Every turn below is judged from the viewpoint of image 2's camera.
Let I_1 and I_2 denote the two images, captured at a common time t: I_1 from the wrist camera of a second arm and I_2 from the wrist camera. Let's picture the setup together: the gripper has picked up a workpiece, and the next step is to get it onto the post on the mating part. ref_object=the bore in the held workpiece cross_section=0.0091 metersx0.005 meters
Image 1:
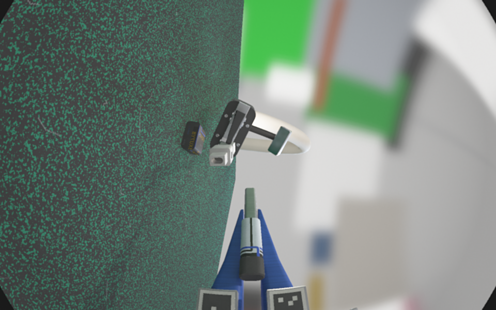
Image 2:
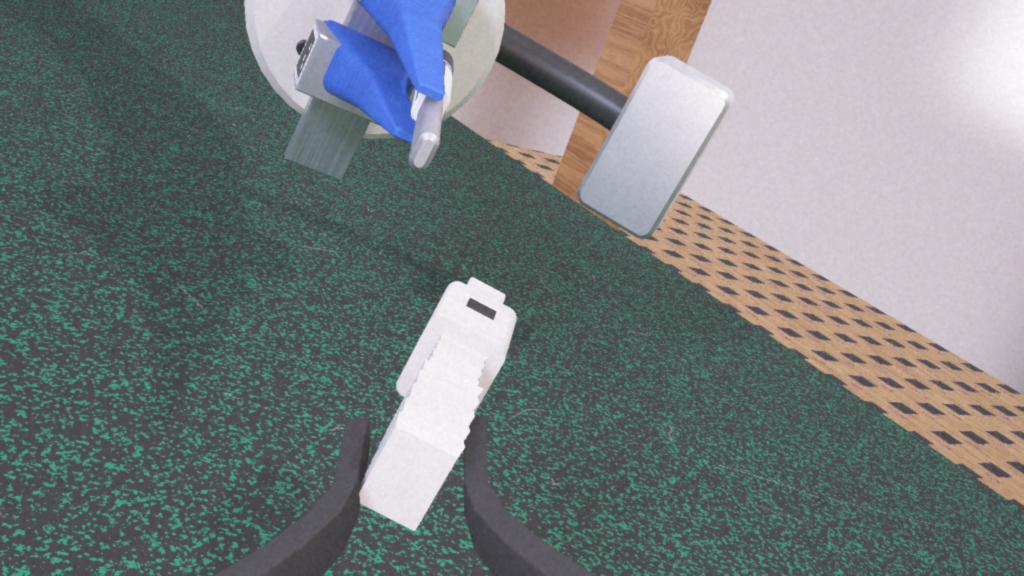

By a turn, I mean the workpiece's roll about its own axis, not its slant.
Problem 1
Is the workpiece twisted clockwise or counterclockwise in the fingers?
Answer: clockwise
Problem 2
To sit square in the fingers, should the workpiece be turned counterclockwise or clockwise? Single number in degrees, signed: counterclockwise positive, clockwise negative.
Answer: 27
